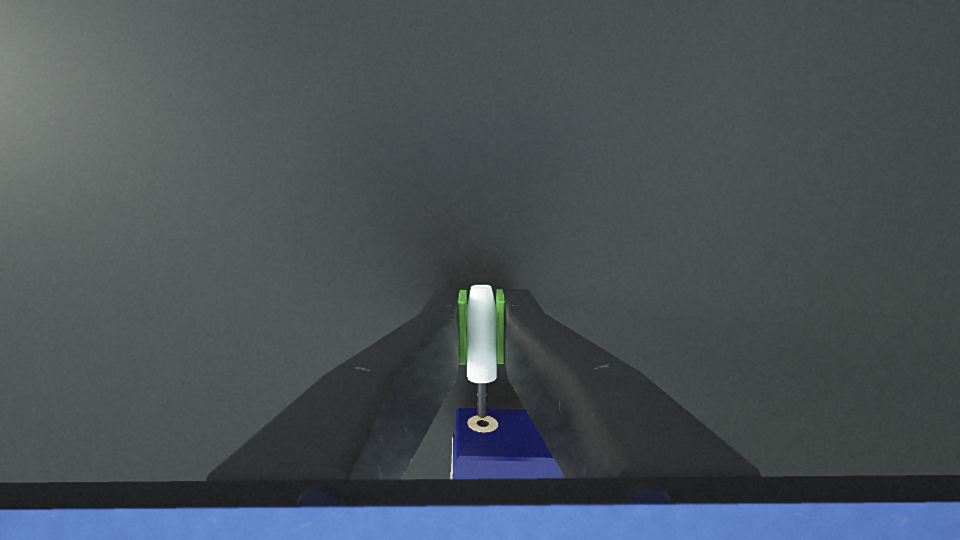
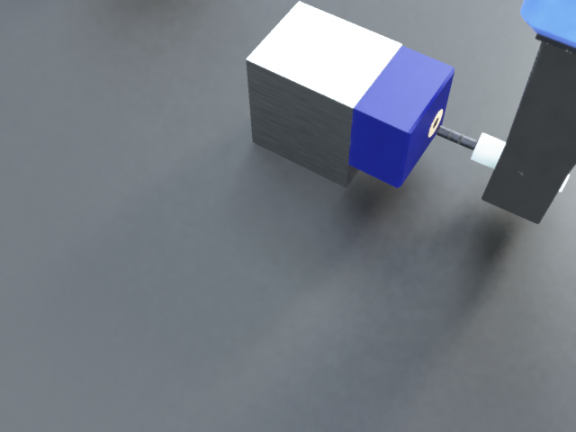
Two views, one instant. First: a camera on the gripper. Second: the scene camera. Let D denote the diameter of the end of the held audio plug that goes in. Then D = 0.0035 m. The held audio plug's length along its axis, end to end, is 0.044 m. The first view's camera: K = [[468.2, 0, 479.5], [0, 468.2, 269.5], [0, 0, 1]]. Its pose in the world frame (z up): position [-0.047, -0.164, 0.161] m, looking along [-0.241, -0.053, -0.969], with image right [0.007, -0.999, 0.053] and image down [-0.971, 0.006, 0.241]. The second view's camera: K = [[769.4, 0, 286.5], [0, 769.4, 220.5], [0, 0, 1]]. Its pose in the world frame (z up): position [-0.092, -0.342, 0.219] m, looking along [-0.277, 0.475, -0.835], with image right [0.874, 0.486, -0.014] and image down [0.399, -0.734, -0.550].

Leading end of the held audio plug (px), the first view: (482, 416)
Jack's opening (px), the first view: (482, 423)
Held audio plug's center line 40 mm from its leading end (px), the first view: (481, 300)
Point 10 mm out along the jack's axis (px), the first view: (484, 396)
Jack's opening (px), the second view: (435, 123)
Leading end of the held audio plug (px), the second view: (437, 129)
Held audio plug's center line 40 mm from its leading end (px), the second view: (552, 178)
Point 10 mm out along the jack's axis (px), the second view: (463, 135)
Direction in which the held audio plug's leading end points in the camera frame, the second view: [-0.88, -0.42, 0.23]
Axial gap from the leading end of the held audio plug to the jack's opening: 1.1 mm
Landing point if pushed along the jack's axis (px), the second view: (434, 128)
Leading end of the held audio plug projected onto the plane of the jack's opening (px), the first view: (482, 419)

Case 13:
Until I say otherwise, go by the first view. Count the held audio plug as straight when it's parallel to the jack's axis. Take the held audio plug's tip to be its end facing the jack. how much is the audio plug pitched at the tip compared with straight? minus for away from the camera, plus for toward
+3°

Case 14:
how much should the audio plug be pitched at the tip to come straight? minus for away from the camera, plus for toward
-3°

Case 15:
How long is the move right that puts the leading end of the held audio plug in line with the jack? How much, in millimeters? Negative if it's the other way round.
+0.3

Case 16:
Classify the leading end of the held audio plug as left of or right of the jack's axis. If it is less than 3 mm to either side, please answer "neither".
neither

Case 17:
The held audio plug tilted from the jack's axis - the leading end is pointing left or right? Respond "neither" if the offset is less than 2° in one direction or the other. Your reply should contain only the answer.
Right

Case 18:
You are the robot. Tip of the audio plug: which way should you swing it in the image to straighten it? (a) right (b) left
b

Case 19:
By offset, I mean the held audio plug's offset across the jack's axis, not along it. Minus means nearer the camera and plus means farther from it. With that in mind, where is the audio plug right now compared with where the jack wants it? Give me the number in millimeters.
+2.6 mm

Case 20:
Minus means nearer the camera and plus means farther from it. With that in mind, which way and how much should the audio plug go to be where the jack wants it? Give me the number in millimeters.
-2.6 mm

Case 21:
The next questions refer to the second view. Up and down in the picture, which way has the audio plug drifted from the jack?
Down
